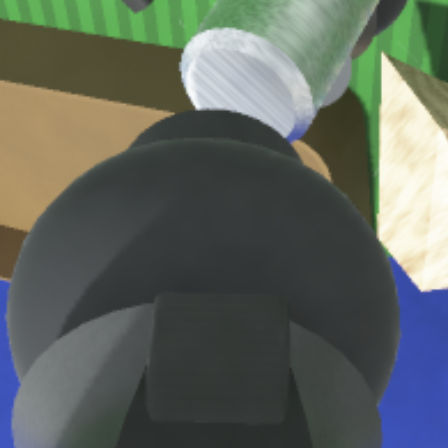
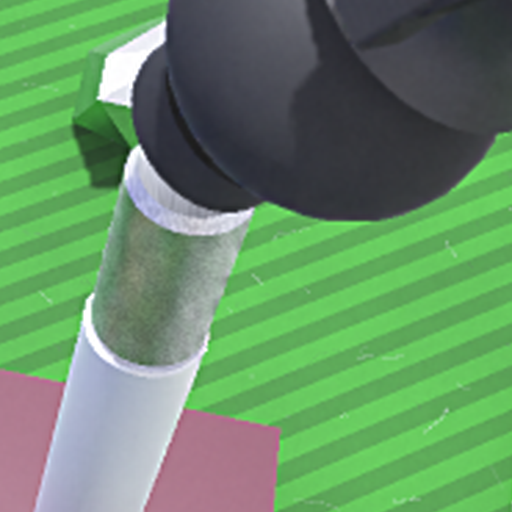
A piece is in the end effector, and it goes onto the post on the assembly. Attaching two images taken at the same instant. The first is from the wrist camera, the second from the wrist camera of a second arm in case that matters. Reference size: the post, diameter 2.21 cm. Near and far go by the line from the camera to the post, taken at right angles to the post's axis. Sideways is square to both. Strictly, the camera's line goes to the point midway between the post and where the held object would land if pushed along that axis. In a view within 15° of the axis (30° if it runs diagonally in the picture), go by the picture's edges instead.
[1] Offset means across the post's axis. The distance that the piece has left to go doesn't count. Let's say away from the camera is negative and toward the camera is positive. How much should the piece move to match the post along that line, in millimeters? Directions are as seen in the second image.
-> -4.2 mm
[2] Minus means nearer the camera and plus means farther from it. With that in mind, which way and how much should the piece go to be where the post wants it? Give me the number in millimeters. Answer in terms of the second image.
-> +4.2 mm
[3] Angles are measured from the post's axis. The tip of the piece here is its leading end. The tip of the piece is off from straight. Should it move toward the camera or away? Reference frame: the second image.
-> toward
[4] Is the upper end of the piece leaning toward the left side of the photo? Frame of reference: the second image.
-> No
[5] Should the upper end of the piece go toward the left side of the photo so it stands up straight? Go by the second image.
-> Yes
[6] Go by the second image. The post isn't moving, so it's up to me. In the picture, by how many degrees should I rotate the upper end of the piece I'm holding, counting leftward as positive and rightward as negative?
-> 26°
